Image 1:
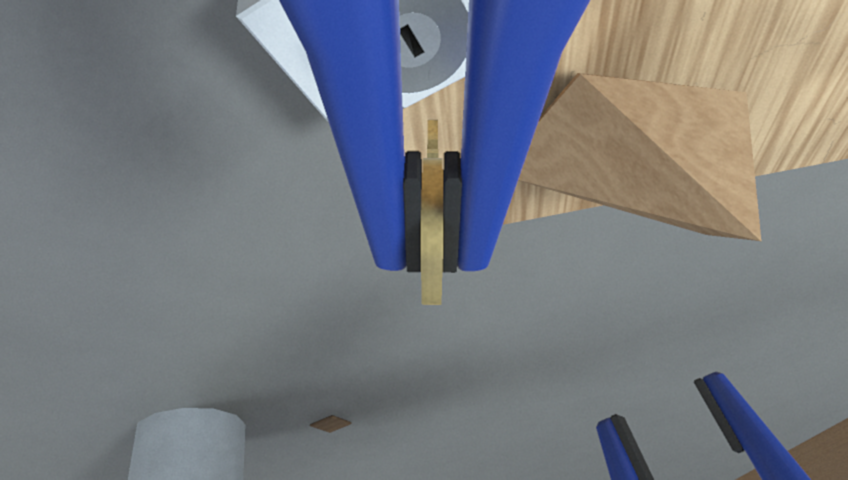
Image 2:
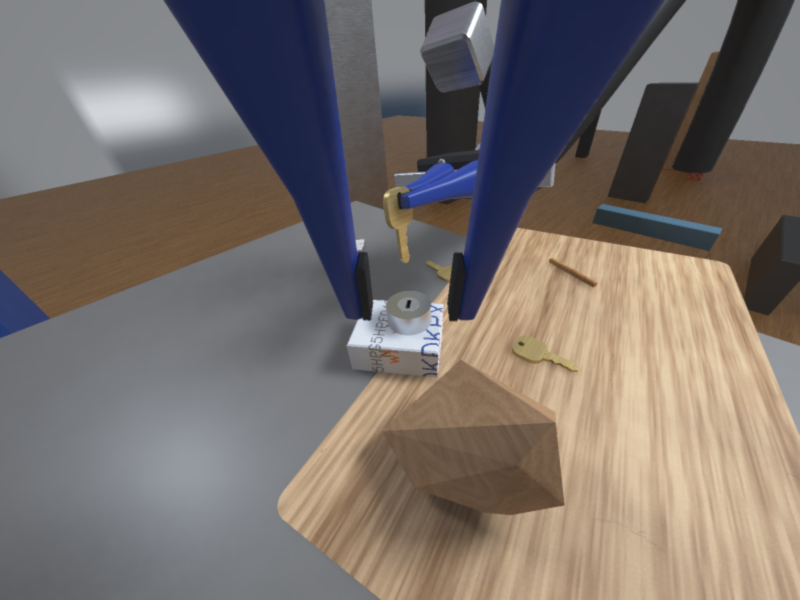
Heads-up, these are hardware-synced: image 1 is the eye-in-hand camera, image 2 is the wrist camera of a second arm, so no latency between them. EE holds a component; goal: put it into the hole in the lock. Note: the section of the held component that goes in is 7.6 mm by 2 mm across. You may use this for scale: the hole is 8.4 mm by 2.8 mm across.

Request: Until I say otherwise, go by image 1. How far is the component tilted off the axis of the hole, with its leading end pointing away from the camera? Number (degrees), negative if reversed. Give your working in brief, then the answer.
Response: If it were straight, the component would be seen about 40° from end-on
It's seen about 33° from end-on
Its rear end leans 40 - 33 = 7° toward the camera, so its leading end points away from the camera
So: 7
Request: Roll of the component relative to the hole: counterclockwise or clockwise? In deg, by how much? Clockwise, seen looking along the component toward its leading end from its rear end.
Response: clockwise, 27°
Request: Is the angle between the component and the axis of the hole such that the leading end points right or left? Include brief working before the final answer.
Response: Leading end at (432, 124)
30 mm back along its center line: (432, 232)
If it were straight, that would be at (463, 244)
The difference has a component of 27.0 px left
At about 6.39 px/mm, that's 27.0 / 6.39 = 4.2 mm
Its rear end leans asin(4.2 / 30) = 8° that way, so its leading end points right
So: right
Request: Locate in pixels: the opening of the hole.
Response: (411, 41)
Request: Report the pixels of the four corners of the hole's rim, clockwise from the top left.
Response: (397, 29), (407, 23), (424, 52), (414, 57)
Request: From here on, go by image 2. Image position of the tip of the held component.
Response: (406, 261)
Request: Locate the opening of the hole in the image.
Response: (408, 304)
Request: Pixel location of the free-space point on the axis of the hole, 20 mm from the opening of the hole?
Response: (406, 277)
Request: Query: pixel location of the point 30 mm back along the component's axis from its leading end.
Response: (398, 207)
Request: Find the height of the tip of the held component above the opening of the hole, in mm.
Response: 30.2 mm
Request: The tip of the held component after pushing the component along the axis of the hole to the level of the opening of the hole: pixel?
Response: (408, 303)
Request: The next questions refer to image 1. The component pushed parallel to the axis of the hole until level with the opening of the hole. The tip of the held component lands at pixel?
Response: (411, 40)
